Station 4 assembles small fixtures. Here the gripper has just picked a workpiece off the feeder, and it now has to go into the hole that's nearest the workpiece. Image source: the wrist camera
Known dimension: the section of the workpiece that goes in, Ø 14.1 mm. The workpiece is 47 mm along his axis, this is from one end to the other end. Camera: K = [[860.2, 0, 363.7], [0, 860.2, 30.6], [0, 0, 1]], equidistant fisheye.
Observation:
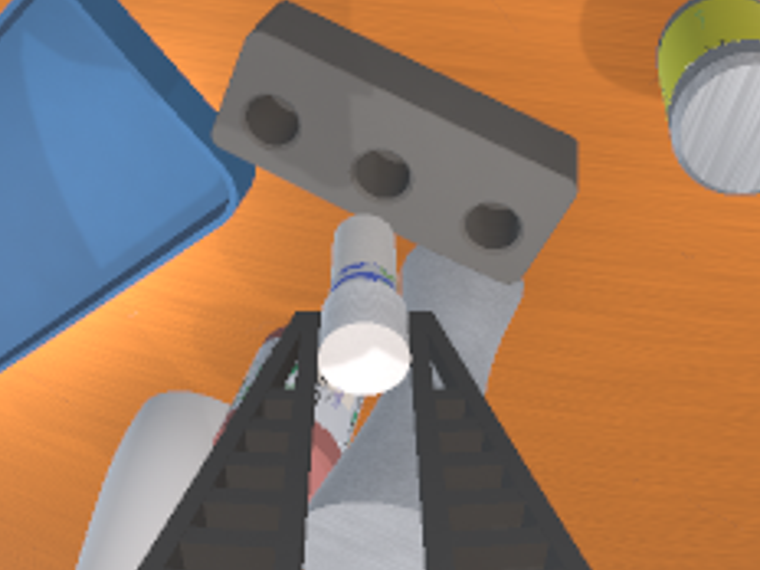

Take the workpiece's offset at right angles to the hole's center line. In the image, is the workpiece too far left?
No
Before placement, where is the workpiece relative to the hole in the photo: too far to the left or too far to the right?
It's too far to the right.
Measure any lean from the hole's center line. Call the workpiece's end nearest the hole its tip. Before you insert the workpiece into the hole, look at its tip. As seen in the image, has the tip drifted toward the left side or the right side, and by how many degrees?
The left side, 10 degrees
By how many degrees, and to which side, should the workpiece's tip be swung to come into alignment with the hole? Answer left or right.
10 degrees, right
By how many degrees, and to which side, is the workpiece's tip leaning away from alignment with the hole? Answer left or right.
10 degrees, left
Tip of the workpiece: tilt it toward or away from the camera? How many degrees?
Toward, 11°
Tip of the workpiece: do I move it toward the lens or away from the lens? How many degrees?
Toward the lens, 11°
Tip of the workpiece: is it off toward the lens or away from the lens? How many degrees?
Away from the lens, 11°
